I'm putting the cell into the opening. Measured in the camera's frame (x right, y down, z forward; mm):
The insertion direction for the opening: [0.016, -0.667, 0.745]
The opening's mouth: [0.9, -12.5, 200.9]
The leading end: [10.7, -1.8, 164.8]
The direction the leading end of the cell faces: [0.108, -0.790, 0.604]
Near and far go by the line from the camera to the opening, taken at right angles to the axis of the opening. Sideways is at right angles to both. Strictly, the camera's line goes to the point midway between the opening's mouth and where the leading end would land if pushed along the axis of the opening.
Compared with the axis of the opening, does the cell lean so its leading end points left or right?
Right
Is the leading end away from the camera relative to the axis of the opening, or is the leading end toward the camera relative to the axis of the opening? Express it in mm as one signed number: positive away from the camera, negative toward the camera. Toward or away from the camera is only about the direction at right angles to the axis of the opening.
-16
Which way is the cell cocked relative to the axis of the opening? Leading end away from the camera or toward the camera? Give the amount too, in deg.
Toward, 10.6 degrees
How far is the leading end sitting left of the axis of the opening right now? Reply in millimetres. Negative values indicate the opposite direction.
-11
